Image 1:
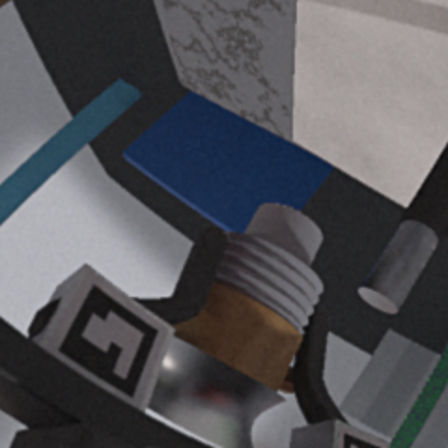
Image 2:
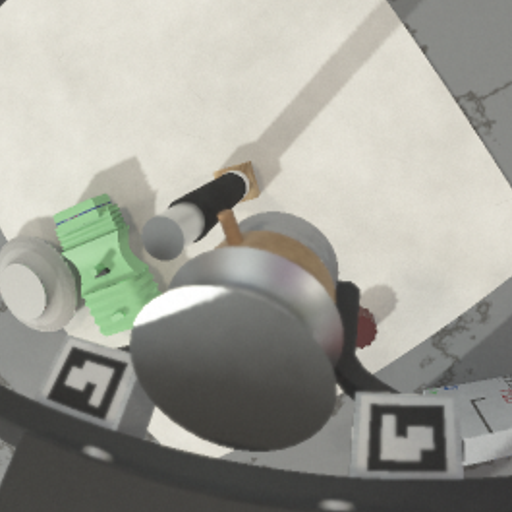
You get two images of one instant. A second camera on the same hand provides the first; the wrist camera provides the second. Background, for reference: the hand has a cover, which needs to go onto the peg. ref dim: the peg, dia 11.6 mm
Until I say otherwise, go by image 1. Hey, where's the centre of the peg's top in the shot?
(377, 300)
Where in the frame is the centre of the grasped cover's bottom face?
(290, 224)
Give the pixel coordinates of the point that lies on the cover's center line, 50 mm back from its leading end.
(186, 419)
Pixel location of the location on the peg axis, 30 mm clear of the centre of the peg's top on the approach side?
(313, 396)
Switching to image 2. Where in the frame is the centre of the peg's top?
(162, 238)
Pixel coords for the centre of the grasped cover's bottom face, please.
(288, 246)
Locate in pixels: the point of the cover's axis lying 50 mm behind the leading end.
(230, 374)
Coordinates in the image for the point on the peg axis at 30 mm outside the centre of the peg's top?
(116, 273)
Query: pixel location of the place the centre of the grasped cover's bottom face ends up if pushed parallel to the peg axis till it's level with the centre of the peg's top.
(288, 244)
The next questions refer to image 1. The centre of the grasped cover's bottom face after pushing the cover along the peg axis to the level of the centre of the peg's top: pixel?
(294, 219)
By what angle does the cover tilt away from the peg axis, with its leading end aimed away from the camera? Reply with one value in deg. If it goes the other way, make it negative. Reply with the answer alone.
+4.3
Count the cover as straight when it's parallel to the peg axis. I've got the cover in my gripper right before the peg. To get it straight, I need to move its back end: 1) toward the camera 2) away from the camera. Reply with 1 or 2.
2
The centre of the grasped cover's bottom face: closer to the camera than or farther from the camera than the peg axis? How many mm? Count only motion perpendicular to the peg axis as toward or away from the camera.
Closer, 15.1 mm
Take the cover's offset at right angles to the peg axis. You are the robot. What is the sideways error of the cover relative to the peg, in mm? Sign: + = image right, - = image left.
-28.3 mm
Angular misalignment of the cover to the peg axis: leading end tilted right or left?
Left
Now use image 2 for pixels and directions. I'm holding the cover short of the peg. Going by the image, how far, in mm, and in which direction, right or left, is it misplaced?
32.1 mm, right
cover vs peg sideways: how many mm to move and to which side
32.1 mm, left
